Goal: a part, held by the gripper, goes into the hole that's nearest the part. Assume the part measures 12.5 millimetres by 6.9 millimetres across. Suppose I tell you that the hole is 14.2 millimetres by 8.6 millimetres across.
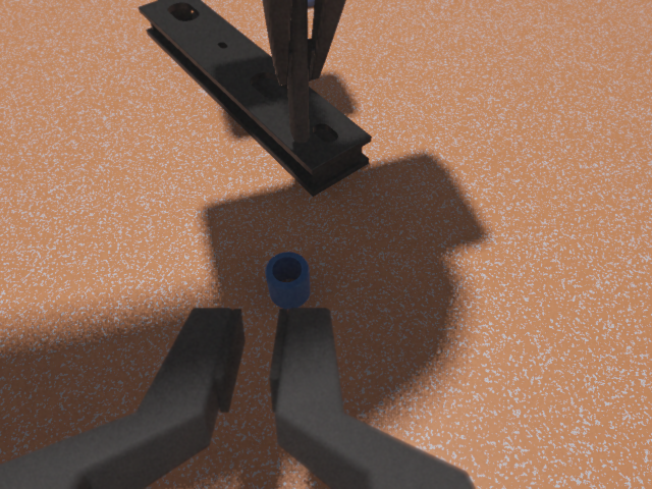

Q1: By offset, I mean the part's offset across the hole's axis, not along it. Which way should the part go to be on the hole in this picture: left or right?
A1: right
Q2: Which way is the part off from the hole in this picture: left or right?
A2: left
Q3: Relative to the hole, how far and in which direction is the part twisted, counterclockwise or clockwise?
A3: It's twisted 20° clockwise.
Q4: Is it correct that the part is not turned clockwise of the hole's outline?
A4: No
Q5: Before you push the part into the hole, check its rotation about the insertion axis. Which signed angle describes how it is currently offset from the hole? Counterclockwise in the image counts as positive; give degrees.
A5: -20°
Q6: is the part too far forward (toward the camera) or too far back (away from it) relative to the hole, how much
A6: too far forward, 10.1 mm
